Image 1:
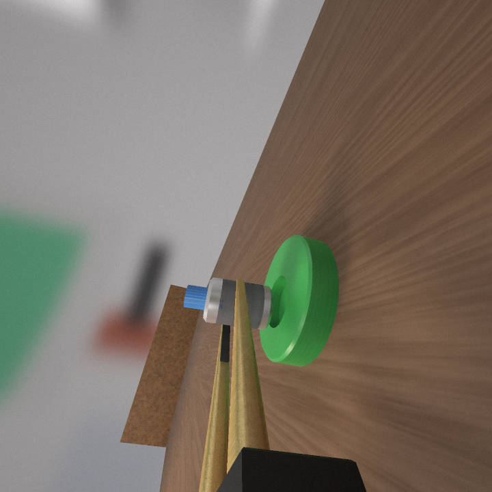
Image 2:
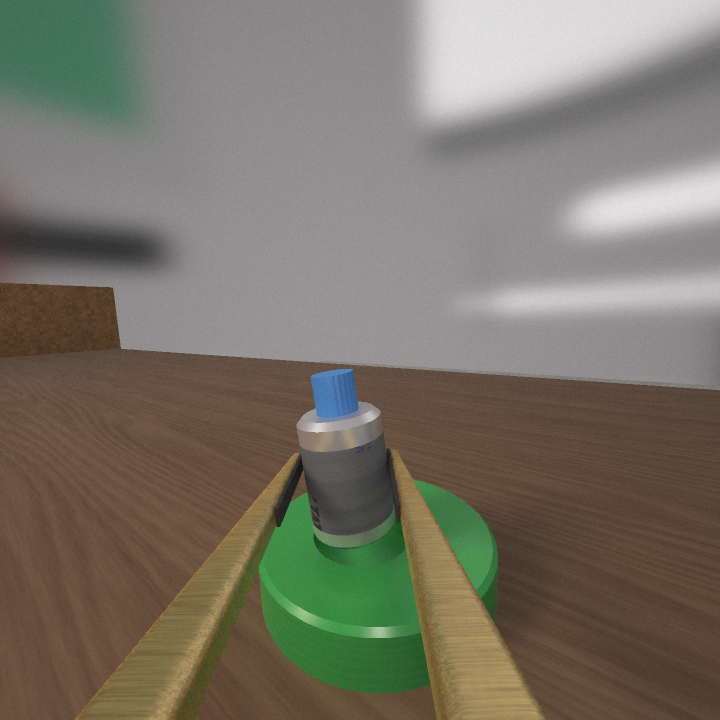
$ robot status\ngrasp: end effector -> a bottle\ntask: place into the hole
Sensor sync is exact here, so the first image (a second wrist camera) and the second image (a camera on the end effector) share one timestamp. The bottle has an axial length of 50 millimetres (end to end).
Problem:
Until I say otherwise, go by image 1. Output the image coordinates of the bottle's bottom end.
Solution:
[268, 307]
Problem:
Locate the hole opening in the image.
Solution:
[276, 300]
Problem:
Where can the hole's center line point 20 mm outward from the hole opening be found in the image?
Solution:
[246, 294]
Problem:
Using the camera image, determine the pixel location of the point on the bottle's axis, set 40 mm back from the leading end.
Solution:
[203, 298]
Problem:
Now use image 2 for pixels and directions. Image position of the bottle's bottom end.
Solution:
[355, 525]
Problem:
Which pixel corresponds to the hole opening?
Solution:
[362, 530]
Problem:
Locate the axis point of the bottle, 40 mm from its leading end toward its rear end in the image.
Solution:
[336, 404]
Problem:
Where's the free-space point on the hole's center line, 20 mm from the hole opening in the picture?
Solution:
[360, 474]
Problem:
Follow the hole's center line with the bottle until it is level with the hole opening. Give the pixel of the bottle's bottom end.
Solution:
[356, 542]
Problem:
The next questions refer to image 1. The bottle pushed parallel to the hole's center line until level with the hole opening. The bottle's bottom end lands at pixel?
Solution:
[277, 309]
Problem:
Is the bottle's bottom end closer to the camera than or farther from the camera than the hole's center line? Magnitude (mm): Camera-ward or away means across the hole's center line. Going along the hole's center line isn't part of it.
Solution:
Closer, 3.5 mm
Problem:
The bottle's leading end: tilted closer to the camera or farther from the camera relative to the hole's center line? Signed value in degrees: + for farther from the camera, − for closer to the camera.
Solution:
-4
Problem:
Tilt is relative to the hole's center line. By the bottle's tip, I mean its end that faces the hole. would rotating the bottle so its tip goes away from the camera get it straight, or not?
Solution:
yes
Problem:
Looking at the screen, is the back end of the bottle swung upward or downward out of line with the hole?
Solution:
downward
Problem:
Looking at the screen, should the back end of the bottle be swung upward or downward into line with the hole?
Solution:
upward
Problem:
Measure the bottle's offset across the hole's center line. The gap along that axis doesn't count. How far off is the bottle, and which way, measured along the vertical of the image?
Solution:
5.2 mm toward the bottom
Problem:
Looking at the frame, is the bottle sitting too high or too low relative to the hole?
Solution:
Too low
